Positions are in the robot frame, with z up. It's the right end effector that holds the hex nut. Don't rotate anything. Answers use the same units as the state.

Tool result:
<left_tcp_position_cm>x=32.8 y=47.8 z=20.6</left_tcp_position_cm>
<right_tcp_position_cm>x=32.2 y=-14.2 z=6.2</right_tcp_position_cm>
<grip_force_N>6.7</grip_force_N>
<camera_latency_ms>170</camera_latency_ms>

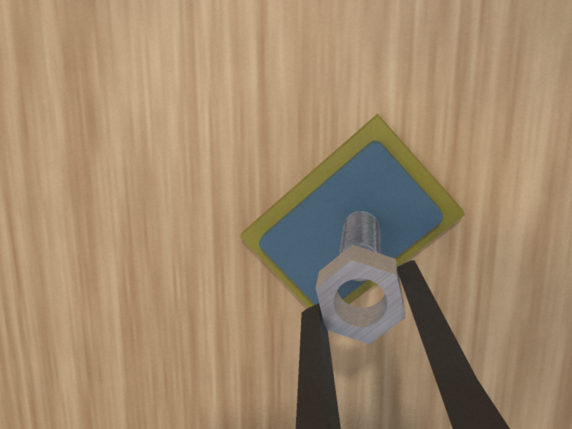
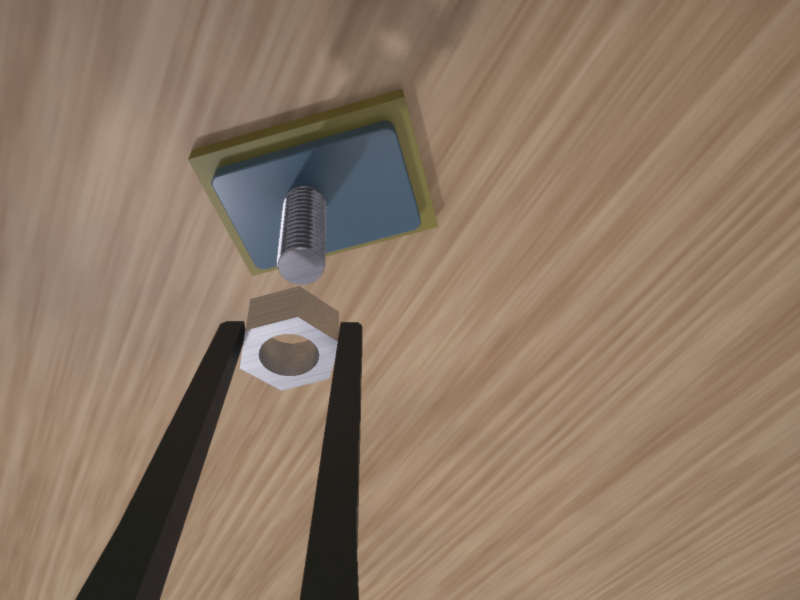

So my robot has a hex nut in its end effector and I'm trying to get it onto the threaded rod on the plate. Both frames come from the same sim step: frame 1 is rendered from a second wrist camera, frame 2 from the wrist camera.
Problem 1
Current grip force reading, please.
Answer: 6.7 N

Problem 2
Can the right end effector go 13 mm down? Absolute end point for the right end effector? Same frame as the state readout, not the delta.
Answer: x=32.2 y=-14.2 z=4.9
